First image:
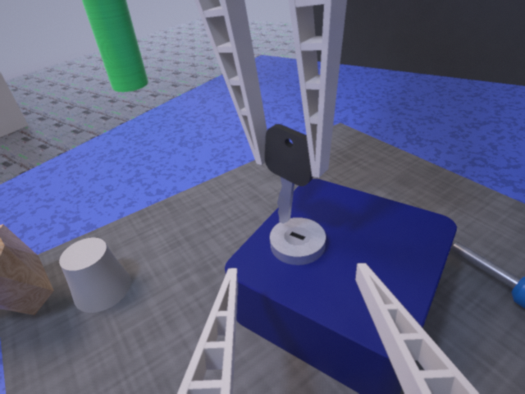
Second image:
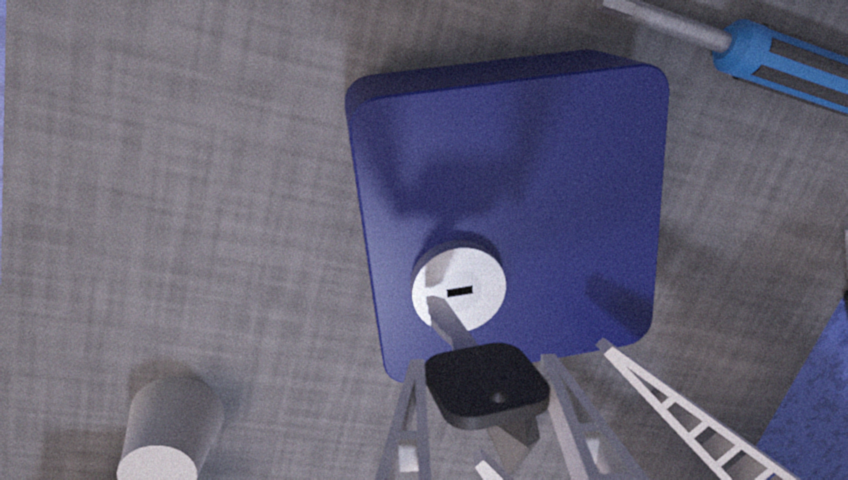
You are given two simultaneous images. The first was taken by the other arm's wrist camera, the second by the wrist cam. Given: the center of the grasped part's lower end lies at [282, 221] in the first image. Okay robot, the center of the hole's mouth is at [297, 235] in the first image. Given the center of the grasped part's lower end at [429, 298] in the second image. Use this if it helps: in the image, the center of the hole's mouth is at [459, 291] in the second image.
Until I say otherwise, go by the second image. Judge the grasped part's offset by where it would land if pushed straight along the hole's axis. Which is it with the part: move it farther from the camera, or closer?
Move it farther from the camera, 3.8 mm.

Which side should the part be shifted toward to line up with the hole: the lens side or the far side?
the far side

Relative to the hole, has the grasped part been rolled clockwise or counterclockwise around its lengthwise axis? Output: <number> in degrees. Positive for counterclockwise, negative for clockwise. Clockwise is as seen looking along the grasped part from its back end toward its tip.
-4

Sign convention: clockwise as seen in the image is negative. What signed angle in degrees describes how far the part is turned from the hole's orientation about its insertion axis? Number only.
-4

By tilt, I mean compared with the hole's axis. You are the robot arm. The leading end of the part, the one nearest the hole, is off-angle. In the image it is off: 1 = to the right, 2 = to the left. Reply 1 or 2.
2

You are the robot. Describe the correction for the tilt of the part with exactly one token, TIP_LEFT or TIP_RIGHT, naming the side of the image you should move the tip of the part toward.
TIP_RIGHT
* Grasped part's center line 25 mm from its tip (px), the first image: [286, 182]
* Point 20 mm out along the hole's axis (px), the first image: [296, 203]
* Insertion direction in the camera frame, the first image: [0.08, 0.79, 0.61]
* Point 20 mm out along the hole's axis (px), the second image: [476, 328]
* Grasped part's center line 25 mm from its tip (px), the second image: [461, 346]
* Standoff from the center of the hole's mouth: 4.1 mm
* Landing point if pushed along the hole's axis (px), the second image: [426, 291]
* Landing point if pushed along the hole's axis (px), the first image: [282, 227]

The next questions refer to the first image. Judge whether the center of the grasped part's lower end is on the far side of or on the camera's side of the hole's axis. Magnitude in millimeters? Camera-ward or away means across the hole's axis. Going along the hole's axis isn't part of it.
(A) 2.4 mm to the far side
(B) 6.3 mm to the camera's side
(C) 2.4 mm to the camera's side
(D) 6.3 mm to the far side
D

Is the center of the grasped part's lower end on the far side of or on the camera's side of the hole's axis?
Far side

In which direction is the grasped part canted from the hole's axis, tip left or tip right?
Left
